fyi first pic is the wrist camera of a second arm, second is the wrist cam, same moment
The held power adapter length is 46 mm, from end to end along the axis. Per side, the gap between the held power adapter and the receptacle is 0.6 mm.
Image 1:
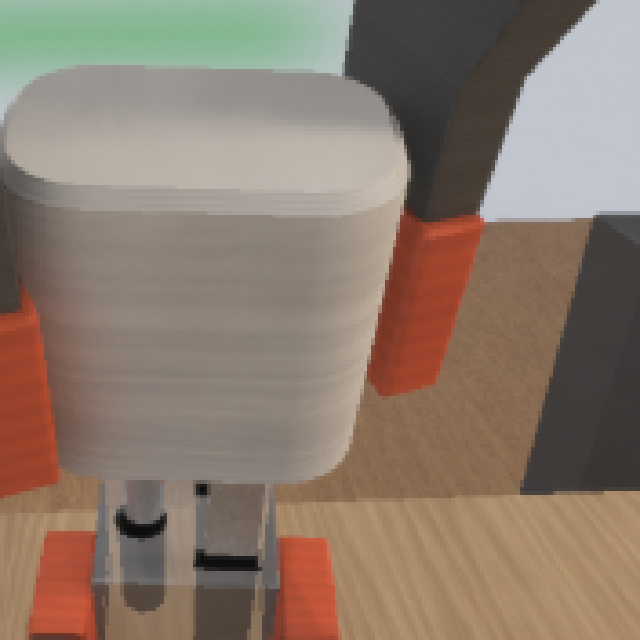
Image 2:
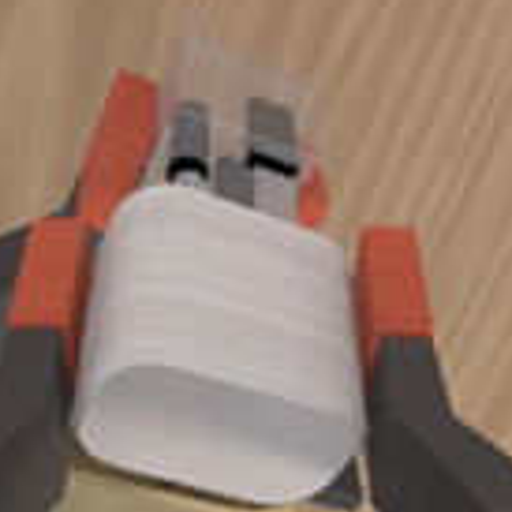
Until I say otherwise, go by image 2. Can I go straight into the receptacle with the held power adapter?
Yes. It's lined up and straight, so guide it straight in.

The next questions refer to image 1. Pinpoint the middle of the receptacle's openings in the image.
(187, 520)

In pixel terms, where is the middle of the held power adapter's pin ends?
(190, 513)

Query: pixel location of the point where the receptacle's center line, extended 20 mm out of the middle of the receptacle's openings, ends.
(190, 394)

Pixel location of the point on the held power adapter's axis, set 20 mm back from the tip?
(194, 384)

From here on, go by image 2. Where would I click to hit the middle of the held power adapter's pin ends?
(224, 194)

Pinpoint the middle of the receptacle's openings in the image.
(223, 186)

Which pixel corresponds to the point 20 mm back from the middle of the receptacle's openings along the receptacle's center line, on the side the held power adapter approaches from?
(220, 276)

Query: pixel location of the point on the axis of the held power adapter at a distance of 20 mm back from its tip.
(222, 285)

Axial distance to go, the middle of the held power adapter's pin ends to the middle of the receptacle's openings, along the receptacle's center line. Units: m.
0.0015 m

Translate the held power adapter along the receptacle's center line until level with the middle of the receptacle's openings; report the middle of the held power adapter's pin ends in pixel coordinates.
(224, 188)

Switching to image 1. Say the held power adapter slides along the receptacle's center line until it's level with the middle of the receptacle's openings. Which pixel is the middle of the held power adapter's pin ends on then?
(190, 522)

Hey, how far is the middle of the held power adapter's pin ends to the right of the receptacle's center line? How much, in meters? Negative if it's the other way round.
0.0004
